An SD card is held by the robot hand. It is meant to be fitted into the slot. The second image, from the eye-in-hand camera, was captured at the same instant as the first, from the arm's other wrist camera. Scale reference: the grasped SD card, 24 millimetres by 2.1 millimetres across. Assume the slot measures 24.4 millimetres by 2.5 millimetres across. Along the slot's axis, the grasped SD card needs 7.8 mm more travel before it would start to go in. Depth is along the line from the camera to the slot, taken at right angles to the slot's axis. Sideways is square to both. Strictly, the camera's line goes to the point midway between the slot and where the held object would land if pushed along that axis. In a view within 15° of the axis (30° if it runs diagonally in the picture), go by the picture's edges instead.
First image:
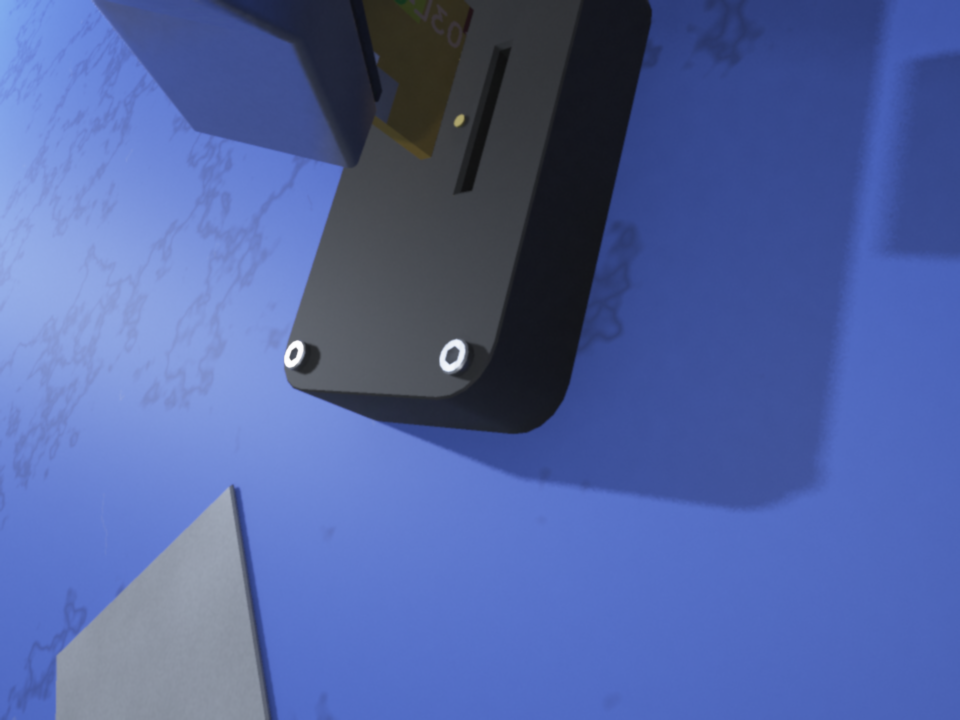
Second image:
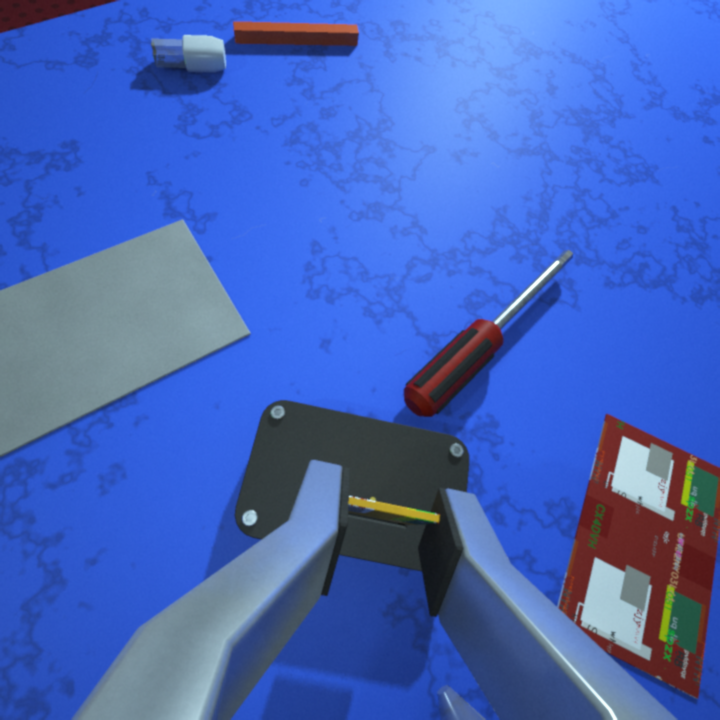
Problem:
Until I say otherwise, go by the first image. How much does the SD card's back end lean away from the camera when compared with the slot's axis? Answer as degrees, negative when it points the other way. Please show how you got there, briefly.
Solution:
If it were straight, the SD card would be seen about 59° from end-on
It's seen about 59° from end-on
Its back end leans 59 - 59 = 0°
Answer: 0
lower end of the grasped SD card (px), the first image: x=448, y=84
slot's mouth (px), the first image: x=483, y=115
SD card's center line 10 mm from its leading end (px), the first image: x=398, y=40
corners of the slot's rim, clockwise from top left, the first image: x=497, y=47, x=509, y=43, x=469, y=188, x=457, y=190
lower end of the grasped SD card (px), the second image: x=374, y=514
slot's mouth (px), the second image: x=370, y=515
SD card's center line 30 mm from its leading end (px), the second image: x=391, y=509
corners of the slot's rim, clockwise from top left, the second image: x=334, y=503, x=406, y=518, x=405, y=526, x=333, y=511
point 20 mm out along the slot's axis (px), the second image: x=379, y=512
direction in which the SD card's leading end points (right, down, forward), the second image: [-0.12, 0.36, 0.92]
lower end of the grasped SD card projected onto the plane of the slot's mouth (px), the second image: x=370, y=515
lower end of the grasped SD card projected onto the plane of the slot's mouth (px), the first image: x=484, y=114
